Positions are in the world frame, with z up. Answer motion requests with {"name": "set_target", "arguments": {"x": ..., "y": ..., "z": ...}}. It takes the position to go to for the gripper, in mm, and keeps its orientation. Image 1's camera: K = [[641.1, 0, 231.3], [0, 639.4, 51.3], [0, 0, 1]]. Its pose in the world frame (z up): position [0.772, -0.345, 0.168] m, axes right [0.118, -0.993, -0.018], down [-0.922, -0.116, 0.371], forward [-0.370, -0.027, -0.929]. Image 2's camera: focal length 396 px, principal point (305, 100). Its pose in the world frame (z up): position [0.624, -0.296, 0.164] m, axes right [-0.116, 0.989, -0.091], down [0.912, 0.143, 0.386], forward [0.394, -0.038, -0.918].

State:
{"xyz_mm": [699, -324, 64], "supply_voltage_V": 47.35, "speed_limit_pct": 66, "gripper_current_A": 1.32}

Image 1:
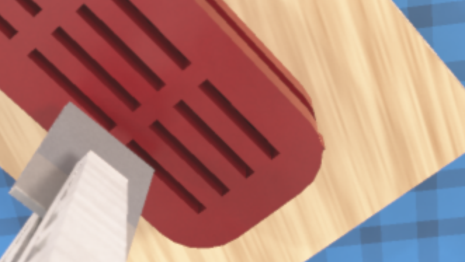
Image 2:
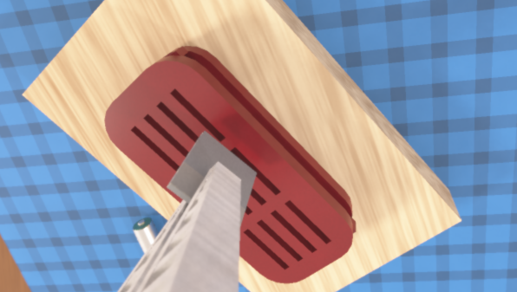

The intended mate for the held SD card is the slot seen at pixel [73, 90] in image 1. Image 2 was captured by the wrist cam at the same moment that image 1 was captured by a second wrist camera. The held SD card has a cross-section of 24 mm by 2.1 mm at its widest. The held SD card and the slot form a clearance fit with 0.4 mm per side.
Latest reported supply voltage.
47.35 V
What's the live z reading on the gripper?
64
